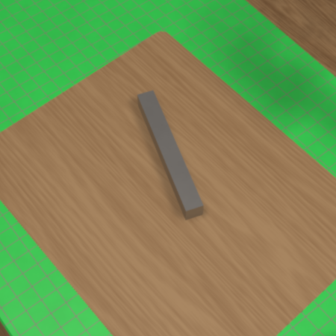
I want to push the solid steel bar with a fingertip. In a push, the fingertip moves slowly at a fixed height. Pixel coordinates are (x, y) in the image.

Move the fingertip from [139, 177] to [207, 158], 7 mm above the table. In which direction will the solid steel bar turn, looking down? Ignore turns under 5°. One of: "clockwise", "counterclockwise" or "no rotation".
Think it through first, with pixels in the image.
In the image, it goes mostly right.
The center of mass is at [168, 152].
The push's line passes below the center of mass.
Pushing right, below the center of mass, turns it counterclockwise.
Answer: counterclockwise
